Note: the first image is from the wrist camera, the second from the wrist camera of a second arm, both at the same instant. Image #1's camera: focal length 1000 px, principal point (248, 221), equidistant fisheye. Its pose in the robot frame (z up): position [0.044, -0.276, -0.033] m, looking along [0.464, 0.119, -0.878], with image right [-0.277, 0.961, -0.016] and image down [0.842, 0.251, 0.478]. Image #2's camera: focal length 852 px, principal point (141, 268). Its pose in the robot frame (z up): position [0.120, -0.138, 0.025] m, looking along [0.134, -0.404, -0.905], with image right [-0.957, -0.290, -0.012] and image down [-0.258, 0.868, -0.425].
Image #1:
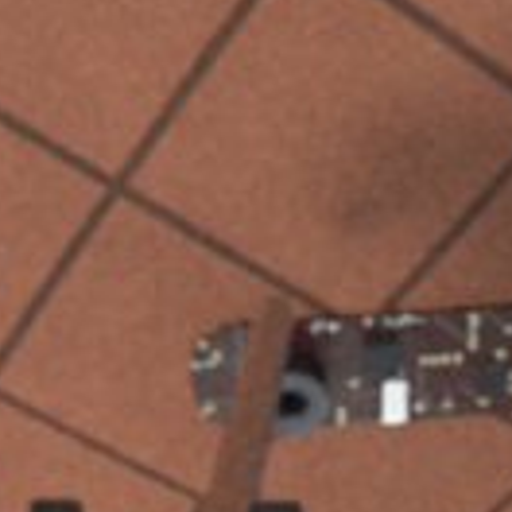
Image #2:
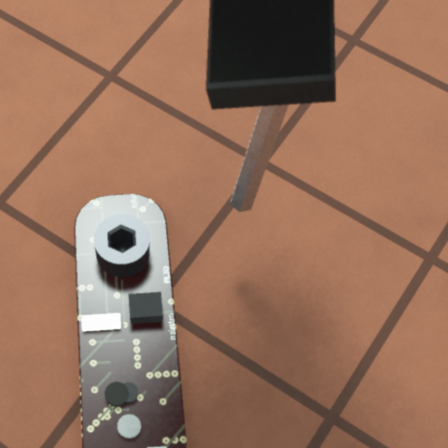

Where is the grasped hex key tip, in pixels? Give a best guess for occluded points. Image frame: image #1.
(275, 309)
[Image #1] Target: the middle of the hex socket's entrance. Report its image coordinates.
(289, 405)
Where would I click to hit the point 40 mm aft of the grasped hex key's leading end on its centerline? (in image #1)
(243, 453)
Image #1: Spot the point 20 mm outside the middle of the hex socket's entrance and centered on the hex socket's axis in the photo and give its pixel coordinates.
(291, 477)
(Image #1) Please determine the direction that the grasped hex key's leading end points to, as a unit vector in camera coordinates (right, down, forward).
[0.12, -0.38, 0.92]
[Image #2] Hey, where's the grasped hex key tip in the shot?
(241, 203)
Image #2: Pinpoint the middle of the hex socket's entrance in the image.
(121, 238)
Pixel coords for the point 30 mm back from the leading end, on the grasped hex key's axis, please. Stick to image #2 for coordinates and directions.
(267, 127)
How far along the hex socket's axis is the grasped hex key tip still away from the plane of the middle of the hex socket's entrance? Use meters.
0.0141 m
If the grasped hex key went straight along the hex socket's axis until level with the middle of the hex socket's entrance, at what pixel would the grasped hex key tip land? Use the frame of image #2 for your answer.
(236, 228)
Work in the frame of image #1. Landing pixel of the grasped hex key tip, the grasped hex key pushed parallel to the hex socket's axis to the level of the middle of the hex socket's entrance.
(274, 264)
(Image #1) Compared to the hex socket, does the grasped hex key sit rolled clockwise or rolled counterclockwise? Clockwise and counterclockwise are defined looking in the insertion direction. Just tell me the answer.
Clockwise
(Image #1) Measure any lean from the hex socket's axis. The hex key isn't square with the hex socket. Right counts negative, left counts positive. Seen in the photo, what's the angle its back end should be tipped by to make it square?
-6.0°
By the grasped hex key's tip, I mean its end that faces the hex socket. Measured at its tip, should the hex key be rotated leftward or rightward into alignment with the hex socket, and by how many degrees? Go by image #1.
Leftward, 6.0°
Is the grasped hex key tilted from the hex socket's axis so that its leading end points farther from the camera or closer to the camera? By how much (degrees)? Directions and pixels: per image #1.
Farther, 6.4°
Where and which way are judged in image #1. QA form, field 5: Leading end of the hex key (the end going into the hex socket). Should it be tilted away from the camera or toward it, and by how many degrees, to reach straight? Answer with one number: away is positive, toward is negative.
-6.4°
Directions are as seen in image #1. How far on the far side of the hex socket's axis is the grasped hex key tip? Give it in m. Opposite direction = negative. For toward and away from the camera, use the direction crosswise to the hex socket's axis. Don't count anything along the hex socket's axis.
-0.0315
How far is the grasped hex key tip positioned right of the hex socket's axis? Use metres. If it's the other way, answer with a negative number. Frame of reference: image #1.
-0.0021
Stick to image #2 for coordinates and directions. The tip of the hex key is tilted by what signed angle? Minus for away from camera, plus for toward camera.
+6.6°
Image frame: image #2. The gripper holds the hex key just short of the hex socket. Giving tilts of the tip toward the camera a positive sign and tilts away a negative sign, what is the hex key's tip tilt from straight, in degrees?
+6.6°
